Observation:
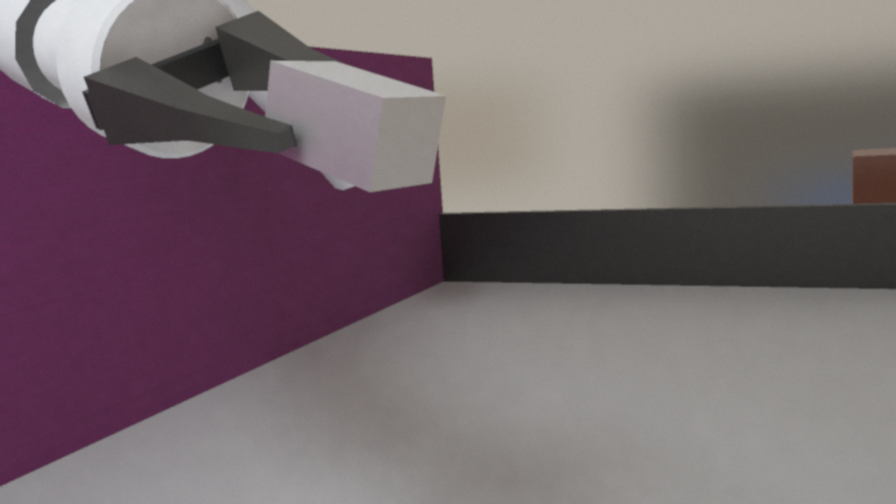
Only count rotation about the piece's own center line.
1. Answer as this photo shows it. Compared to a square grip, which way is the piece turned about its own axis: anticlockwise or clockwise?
Clockwise
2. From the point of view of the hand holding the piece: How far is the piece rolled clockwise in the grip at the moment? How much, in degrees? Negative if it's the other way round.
-21
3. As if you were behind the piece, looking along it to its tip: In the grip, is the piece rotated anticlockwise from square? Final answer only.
Yes
